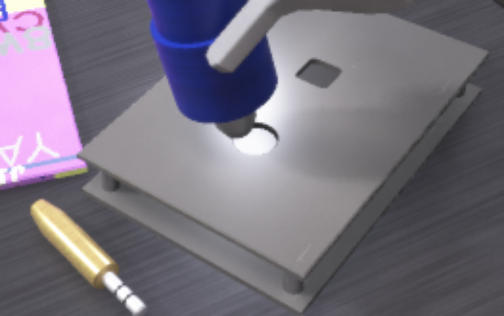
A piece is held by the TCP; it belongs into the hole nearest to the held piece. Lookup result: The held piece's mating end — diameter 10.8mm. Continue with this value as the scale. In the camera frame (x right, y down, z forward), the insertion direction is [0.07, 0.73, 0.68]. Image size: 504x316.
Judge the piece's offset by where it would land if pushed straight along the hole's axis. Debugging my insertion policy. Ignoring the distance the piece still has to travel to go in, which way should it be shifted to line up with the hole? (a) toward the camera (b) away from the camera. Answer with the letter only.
b
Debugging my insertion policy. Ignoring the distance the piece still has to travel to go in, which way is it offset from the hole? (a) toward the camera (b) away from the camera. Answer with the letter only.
a
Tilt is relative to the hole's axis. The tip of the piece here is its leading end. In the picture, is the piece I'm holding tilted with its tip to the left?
No
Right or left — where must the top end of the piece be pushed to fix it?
It must be pushed to the right.
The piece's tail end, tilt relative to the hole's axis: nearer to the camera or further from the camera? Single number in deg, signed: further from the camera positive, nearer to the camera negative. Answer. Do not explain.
2
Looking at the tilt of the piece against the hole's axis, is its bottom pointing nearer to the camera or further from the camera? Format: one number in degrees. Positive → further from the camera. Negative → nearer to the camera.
-2
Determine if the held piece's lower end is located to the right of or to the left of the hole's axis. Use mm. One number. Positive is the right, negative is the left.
-4.1
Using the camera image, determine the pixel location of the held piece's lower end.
[238, 129]
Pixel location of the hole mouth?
[254, 137]
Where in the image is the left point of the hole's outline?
[232, 137]
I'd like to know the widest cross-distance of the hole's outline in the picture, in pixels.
45 px
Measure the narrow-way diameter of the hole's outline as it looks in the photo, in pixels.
31 px
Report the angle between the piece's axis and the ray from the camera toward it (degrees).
50°
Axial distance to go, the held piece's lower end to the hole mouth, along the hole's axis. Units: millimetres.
4.0 mm
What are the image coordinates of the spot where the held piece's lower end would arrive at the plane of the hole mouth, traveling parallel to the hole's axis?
[238, 140]
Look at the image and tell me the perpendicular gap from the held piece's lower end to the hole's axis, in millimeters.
4.2 mm
